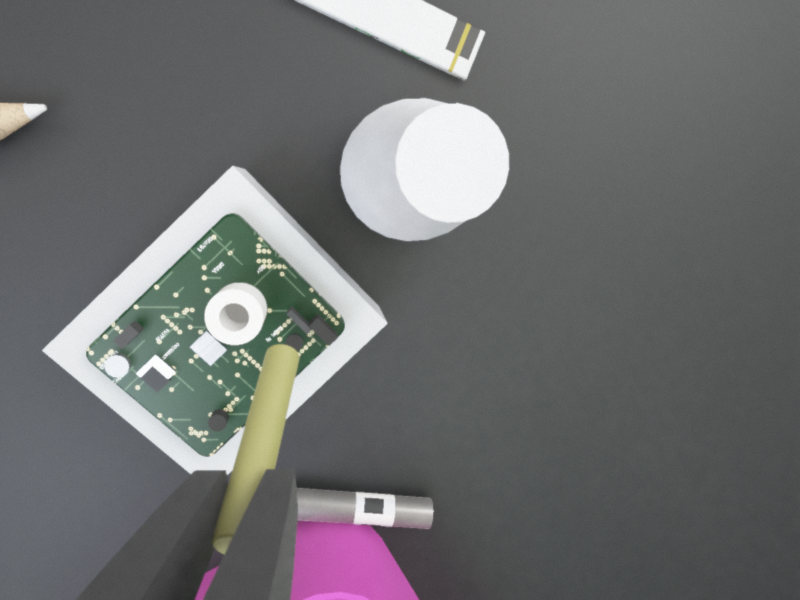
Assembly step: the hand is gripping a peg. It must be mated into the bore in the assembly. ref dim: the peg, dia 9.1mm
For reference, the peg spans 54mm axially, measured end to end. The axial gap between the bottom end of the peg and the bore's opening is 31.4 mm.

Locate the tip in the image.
[282, 355]

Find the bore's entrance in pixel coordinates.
[234, 317]

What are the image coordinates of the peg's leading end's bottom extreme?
[285, 365]

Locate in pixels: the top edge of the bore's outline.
[233, 302]

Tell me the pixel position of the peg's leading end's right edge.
[297, 356]

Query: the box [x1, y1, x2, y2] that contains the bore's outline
[218, 302, 249, 331]

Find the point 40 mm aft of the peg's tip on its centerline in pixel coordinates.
[249, 486]

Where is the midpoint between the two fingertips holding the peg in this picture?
[249, 485]

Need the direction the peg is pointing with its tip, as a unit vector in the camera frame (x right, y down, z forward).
[0.03, -0.64, 0.77]

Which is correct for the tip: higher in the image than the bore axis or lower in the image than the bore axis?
lower

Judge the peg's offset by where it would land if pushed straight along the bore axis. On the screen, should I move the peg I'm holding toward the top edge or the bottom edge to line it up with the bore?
top

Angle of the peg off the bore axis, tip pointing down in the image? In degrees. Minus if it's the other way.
-29

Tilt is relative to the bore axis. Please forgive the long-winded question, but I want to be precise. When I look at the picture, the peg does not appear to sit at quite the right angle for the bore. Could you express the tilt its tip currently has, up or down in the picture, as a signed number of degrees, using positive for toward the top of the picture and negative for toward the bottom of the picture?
+29°

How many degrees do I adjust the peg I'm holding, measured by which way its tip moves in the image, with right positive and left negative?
-8°
